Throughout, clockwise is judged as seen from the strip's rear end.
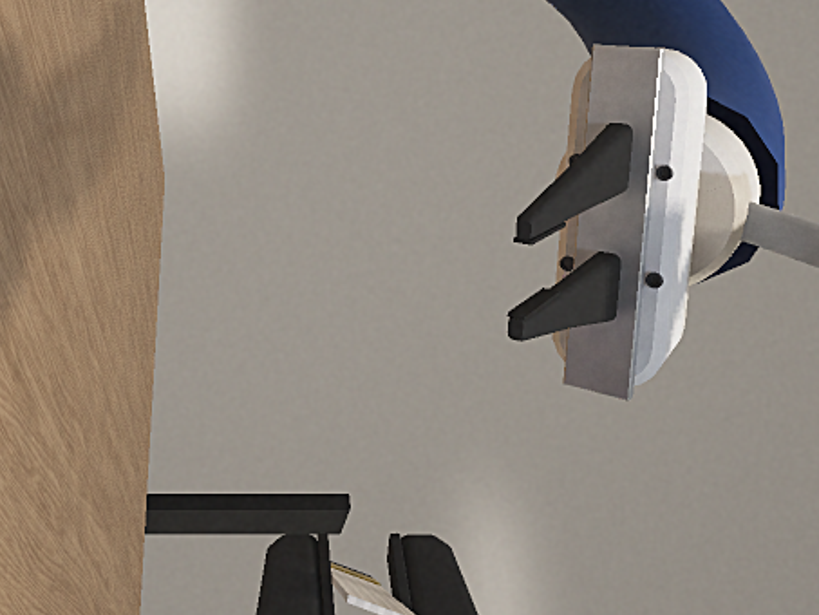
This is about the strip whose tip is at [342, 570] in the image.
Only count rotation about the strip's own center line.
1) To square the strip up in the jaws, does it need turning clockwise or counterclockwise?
counterclockwise
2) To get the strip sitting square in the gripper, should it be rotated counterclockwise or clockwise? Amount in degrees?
19° counterclockwise
